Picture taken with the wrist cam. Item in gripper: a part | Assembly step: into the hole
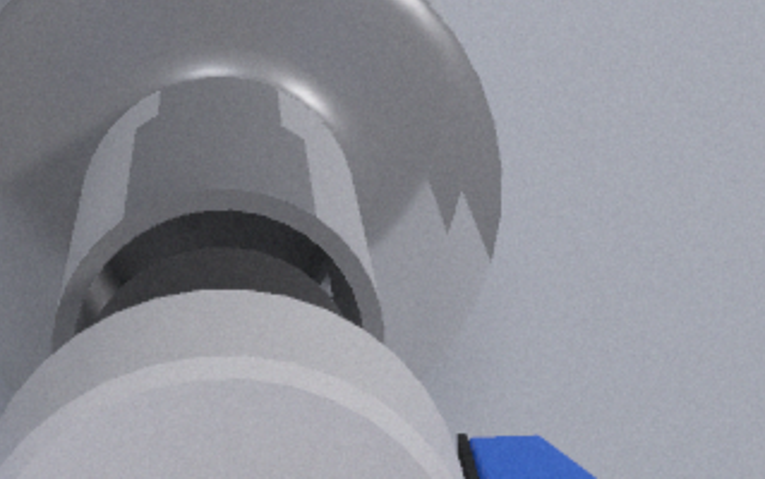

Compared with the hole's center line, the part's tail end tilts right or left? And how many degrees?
0°
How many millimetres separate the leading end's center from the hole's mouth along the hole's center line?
6 mm
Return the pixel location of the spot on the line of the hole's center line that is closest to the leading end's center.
(219, 382)
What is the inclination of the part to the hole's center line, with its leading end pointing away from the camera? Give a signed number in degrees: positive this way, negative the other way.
0
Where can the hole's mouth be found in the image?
(219, 350)
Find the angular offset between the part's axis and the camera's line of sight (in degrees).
26
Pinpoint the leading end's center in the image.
(219, 382)
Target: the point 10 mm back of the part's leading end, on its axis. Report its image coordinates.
(219, 443)
